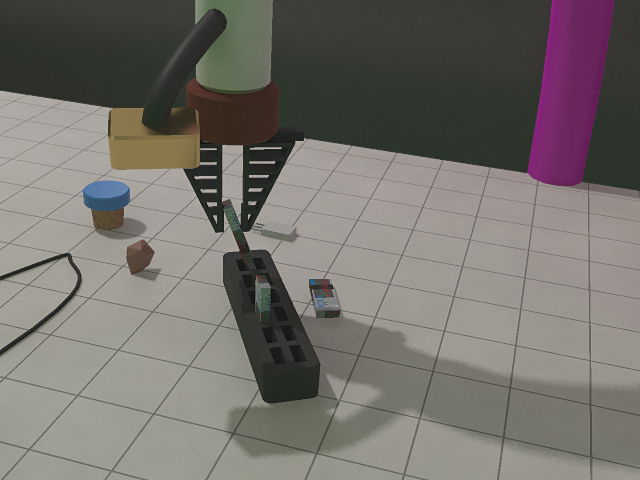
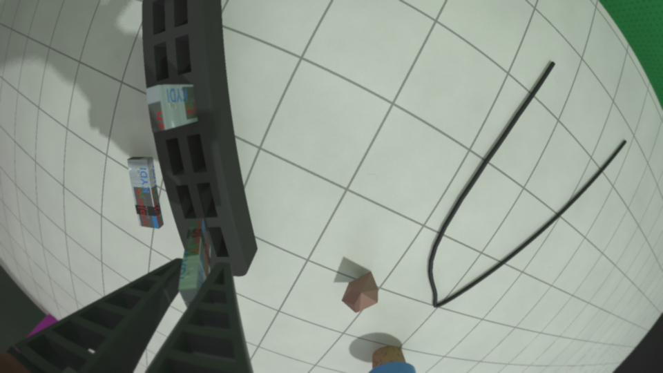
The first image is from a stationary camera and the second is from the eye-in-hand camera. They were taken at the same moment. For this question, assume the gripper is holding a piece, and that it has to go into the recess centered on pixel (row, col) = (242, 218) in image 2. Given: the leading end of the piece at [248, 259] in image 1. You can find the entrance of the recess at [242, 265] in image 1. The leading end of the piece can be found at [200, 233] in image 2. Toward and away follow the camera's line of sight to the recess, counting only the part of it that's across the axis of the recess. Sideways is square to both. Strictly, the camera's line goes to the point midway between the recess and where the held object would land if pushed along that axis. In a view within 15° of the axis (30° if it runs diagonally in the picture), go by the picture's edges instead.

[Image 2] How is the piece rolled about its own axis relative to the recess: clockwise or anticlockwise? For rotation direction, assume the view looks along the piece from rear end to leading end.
Clockwise
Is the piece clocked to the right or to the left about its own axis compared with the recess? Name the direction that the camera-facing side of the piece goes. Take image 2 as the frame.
Right
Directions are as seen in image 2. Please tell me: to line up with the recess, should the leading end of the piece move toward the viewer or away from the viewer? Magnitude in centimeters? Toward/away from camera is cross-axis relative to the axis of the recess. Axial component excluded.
Away, 0.5 cm
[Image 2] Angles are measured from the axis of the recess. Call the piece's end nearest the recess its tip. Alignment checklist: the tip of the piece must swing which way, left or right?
right
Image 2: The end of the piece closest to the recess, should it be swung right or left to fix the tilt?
It should be swung right.
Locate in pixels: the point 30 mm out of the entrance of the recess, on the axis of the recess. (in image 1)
[243, 226]
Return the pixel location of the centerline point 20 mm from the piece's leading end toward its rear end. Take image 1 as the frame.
[238, 233]
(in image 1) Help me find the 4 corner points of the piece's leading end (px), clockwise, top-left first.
[243, 256], [251, 253], [253, 262], [245, 265]
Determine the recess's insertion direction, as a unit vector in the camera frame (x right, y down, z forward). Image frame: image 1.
[-0.06, 0.89, 0.46]
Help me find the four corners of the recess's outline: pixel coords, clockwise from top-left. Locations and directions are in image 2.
[207, 227], [220, 226], [229, 257], [217, 257]
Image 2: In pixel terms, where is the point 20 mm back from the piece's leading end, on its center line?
[197, 262]
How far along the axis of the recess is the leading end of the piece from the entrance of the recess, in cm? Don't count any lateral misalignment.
1.0 cm
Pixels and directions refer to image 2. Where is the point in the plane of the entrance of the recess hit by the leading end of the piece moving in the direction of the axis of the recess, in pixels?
[209, 223]
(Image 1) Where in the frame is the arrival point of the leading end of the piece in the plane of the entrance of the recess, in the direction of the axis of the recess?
[248, 272]
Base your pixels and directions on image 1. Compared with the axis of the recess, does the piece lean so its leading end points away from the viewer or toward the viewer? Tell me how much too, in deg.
Toward, 4 deg
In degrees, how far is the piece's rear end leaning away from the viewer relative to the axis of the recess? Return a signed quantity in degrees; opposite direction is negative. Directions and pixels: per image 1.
4
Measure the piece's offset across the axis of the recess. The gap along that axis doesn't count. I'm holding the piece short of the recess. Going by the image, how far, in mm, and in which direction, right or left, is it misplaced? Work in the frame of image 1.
4 mm, right
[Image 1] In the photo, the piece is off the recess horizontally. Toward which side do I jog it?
The left side
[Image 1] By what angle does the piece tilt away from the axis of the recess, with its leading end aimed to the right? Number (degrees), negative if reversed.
21
